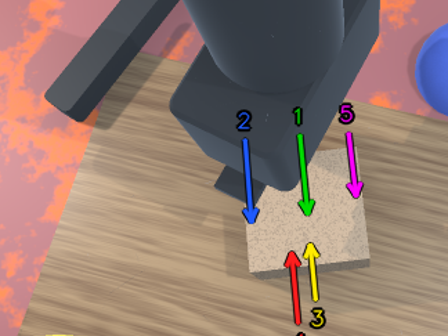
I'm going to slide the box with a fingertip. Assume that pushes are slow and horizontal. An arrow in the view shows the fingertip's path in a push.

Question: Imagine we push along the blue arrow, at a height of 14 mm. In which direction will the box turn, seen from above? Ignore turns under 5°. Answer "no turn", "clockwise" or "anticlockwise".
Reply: anticlockwise

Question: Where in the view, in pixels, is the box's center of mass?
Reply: (307, 215)

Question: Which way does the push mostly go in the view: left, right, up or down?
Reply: down
